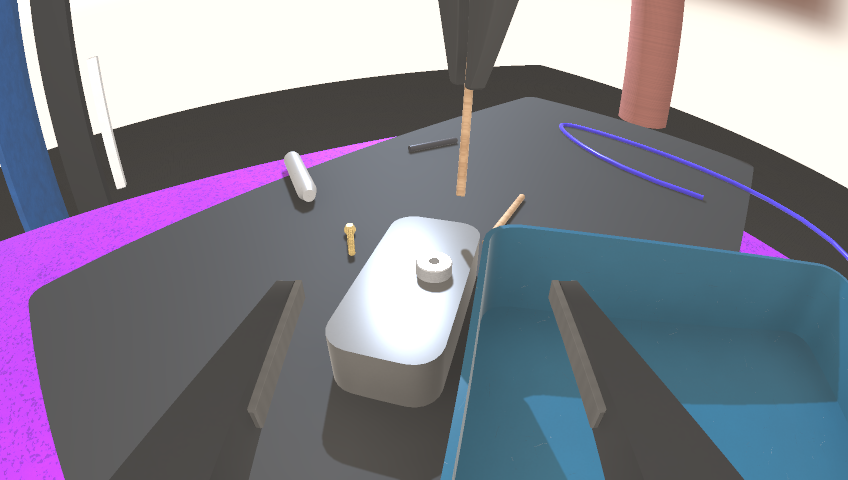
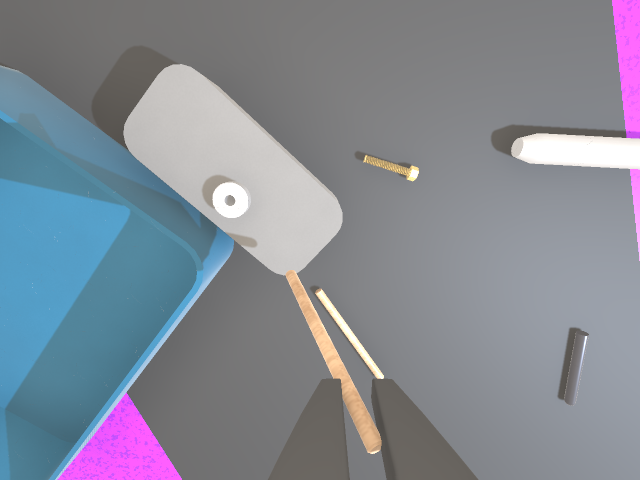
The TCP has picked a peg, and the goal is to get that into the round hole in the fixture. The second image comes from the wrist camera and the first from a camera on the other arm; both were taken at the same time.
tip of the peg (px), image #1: (460, 196)
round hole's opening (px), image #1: (434, 260)
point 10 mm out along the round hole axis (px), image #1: (434, 241)
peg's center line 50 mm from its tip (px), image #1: (468, 95)
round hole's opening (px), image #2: (229, 200)
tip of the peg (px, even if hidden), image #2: (290, 273)
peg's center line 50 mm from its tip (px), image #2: (340, 375)
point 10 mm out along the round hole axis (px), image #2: (222, 203)
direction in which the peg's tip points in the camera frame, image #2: [-0.36, -0.49, 0.79]
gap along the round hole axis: 0.012 m
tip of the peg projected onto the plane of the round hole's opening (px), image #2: (292, 263)
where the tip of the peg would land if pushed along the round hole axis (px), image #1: (459, 218)
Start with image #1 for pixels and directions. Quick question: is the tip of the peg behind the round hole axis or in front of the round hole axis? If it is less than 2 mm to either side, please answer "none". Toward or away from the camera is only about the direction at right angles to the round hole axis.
behind
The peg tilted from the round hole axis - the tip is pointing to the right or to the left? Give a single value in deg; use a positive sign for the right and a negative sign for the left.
-2
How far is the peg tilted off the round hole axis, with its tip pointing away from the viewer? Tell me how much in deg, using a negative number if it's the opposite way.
-27
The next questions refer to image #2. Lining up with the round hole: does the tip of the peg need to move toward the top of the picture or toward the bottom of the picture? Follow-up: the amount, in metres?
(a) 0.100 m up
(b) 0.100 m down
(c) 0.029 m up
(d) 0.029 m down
c
